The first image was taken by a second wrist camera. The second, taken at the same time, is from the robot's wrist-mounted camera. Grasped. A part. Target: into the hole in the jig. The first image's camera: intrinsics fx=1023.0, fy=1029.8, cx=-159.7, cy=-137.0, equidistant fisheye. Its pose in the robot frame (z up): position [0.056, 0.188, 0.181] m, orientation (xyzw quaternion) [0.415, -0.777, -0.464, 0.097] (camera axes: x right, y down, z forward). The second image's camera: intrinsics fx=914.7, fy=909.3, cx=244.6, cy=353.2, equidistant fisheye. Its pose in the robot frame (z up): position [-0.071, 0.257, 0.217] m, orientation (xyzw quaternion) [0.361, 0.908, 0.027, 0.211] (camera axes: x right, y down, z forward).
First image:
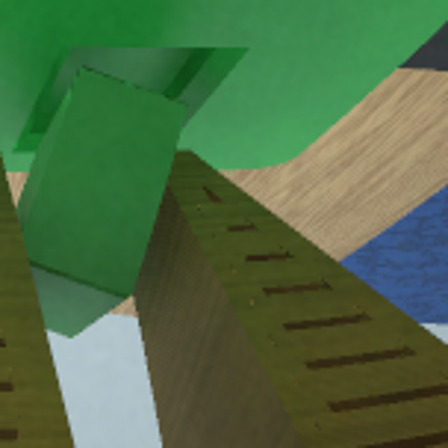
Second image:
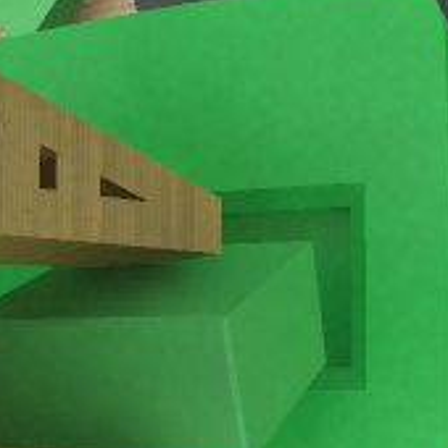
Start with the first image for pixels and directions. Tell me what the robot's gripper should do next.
Tilt the part's rear end 19.9 degrees right and 6.2 degrees away from the camera, pivoting on its leading end. Move the part 1 mm right. Then push it straight in.
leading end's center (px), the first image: [107, 125]
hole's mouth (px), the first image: [119, 107]
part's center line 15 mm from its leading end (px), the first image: [65, 251]
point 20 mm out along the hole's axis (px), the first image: [130, 285]
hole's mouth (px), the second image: [207, 289]
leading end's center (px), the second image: [200, 303]
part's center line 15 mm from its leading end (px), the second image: [127, 362]
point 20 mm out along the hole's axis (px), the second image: [102, 276]
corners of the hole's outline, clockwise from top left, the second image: [86, 220], [344, 203], [346, 369], [85, 367]
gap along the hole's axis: 2 mm
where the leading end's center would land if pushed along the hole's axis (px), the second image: [209, 304]
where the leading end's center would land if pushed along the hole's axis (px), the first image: [106, 107]
